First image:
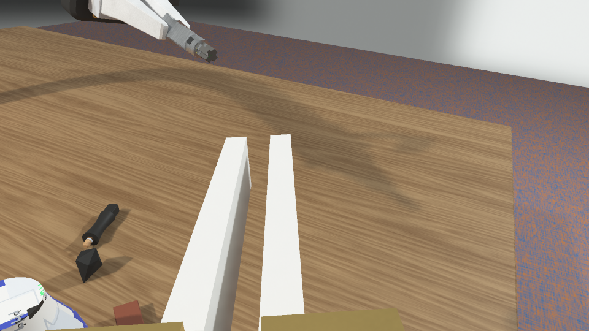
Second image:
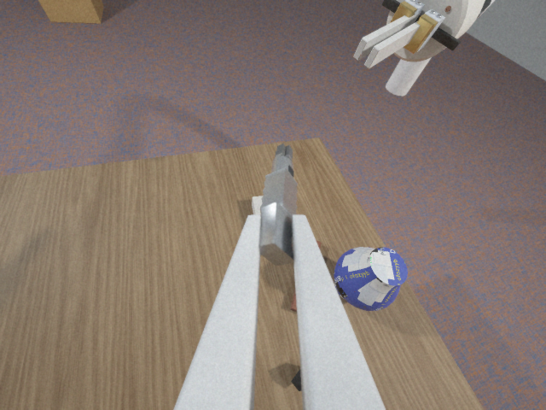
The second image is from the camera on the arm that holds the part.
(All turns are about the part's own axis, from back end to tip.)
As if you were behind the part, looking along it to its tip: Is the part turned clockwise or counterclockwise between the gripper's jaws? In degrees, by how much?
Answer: counterclockwise, 32 degrees

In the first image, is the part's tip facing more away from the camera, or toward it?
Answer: toward

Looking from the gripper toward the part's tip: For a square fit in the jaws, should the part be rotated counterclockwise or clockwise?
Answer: clockwise
